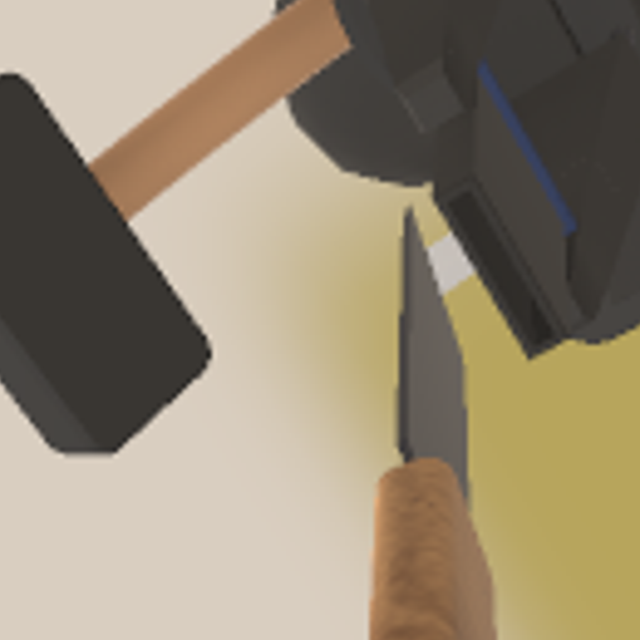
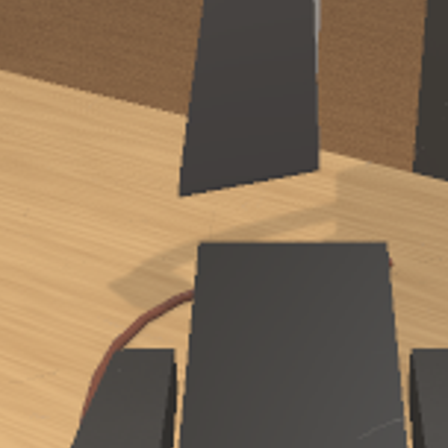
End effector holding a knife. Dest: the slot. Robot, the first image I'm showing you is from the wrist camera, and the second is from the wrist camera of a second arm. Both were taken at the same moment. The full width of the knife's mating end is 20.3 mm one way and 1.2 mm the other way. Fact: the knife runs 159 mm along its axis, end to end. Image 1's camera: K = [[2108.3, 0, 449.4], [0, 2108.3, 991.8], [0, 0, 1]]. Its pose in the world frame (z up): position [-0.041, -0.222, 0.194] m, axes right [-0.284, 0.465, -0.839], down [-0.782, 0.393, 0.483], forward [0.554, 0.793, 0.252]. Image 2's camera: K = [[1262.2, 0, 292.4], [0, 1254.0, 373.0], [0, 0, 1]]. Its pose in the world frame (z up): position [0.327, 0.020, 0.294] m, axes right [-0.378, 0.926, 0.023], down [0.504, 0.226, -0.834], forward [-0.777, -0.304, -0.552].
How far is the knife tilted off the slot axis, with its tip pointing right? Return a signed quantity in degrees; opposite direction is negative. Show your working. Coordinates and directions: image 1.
Tip at (434, 281)
50 mm back along its center line: (435, 442)
If it were straight, that would be at (422, 450)
The difference has a component of 12.9 px right
At about 9.16 px/mm, that's 12.9 / 9.16 = 1.4 mm
Its back end leans asin(1.4 / 50) = 2° that way, so its tip points left
=> -2
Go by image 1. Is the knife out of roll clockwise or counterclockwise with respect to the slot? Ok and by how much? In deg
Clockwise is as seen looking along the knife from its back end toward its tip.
clockwise, 12°
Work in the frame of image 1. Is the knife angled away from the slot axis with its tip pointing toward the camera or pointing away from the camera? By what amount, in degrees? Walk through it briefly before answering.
If it were straight, the knife would be seen about 21° from end-on
It's seen about 19° from end-on
Its back end leans 21 - 19 = 2° toward the camera, so its tip points away from the camera
=> away, 2°
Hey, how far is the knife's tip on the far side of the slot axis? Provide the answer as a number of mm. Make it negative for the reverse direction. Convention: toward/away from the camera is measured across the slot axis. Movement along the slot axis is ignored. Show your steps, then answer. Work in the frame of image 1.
Image 1: tip at (434, 281), slot at (502, 270)
Image 2: tip at (248, 182), slot at (292, 258)
Let g be the gap along the axis, d the offset away from image 1's camera, and s the offset to the right in image 1
s ≈ -8.7 mm
In image 1 it looks 1.3 mm out along the axis: 0.35 g + 0.94 d + 0.04 s = 1.3
In image 2 it looks 10.6 mm out along the axis: 0.58 g + 0.45 d - 0.68 s = 10.6
Solving: g = 9.4 mm, d = -1.8 mm
=> -1.8
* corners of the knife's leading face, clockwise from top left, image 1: (405, 206), (410, 205), (462, 353), (457, 354)
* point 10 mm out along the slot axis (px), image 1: (502, 299)
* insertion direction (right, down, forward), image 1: [0.02, -0.63, 0.78]
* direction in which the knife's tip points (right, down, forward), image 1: [-0.01, -0.62, 0.79]
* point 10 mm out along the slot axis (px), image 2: (292, 218)
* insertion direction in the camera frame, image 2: [0.00, 0.65, -0.76]
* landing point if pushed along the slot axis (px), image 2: (246, 220)
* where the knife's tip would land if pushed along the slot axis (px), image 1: (436, 255)
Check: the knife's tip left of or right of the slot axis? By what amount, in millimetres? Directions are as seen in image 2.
left, 6.4 mm
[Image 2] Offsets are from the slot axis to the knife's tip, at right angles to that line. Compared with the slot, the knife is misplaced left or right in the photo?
Left
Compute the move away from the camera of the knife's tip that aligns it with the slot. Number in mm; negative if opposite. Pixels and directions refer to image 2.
6.1
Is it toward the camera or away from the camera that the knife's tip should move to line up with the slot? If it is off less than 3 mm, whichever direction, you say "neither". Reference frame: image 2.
away
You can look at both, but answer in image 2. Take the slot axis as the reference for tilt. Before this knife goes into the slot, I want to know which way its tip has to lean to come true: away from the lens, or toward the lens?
Away from the lens
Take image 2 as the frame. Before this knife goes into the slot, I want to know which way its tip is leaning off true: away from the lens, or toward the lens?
Toward the lens
